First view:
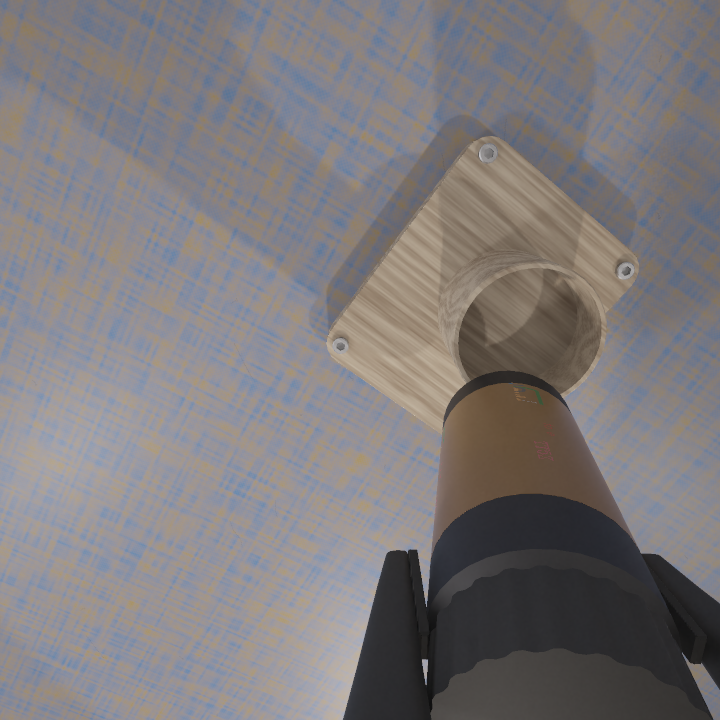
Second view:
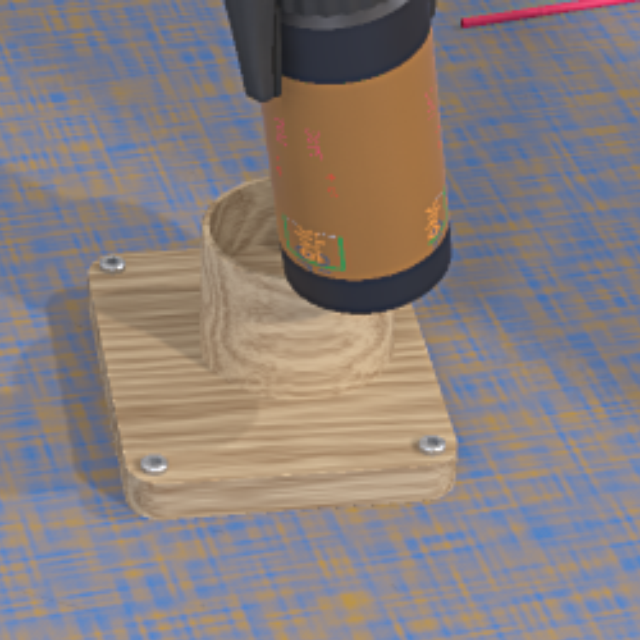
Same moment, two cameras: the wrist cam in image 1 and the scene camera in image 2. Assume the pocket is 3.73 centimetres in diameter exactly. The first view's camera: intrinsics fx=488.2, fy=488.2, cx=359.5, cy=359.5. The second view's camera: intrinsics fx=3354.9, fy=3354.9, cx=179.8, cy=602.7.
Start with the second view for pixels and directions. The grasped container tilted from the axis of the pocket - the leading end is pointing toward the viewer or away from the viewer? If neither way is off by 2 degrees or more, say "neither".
Away
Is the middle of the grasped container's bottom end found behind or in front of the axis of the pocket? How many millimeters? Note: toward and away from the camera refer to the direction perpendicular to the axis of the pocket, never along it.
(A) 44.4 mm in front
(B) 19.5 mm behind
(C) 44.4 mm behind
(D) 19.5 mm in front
D
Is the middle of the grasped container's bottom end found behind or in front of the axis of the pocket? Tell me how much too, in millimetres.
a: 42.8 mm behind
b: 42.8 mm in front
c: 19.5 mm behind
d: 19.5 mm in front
d
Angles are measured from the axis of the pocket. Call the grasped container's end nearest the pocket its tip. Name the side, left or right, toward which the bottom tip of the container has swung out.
right
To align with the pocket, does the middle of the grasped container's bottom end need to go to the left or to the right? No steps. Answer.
Left
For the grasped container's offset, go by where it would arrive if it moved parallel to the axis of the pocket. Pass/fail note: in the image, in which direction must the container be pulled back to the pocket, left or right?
Left
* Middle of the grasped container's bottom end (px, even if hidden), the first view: (505, 426)
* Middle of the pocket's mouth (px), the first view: (529, 339)
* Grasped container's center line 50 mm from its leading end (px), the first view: (528, 551)
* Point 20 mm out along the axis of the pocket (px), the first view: (557, 364)
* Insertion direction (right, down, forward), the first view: [0.01, -0.33, 0.94]
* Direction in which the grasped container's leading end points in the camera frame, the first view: [0.20, -0.31, 0.93]
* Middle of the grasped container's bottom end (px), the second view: (368, 265)
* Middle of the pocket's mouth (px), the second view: (301, 226)
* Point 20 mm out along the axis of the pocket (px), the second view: (304, 140)
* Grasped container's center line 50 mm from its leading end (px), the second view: (344, 61)
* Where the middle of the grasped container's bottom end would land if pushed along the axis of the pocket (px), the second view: (367, 282)
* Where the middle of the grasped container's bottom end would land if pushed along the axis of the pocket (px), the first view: (501, 419)
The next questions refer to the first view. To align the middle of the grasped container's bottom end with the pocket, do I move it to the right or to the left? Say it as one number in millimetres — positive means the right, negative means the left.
5.2
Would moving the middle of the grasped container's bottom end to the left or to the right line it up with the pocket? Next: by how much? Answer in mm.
Right, 5.2 mm
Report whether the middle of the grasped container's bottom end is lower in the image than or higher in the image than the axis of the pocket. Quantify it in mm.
Lower, 23.3 mm
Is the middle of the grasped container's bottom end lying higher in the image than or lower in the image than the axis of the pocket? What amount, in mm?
Lower, 23.3 mm
